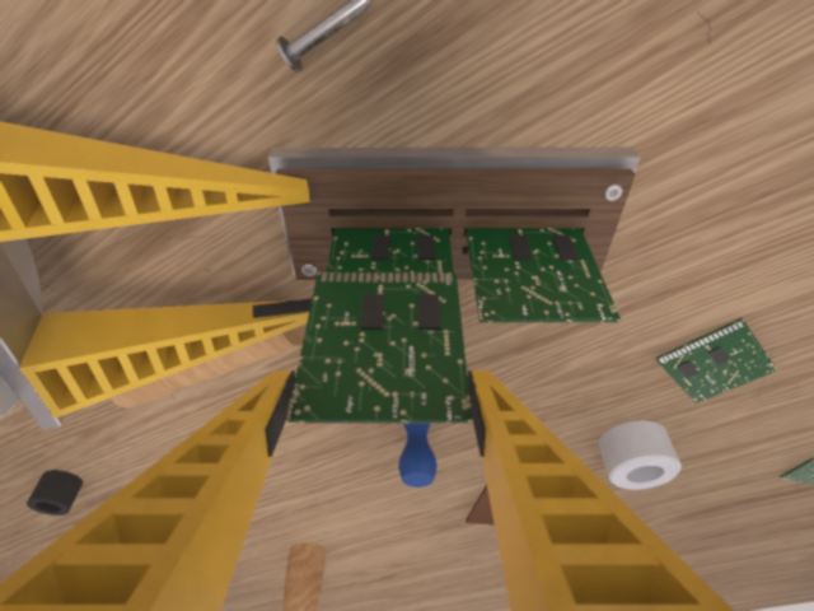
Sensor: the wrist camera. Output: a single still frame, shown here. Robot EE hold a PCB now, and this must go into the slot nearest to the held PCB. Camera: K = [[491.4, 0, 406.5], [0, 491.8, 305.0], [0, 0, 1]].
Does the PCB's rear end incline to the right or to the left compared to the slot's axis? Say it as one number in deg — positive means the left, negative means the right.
0

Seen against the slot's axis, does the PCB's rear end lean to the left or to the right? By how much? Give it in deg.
0 deg

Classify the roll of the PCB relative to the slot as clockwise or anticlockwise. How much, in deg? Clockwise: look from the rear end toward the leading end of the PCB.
0 deg

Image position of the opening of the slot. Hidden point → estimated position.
(391, 213)

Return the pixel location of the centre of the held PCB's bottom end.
(387, 274)

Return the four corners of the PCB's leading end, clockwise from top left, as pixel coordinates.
(317, 272), (456, 272), (455, 276), (318, 276)

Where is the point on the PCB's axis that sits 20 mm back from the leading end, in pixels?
(384, 326)

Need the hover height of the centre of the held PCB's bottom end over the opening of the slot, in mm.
30 mm

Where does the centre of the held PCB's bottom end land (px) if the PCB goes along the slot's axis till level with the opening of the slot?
(389, 212)

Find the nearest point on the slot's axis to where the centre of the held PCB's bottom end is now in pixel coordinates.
(388, 275)

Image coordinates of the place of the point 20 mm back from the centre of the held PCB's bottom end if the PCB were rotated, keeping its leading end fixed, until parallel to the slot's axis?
(384, 327)
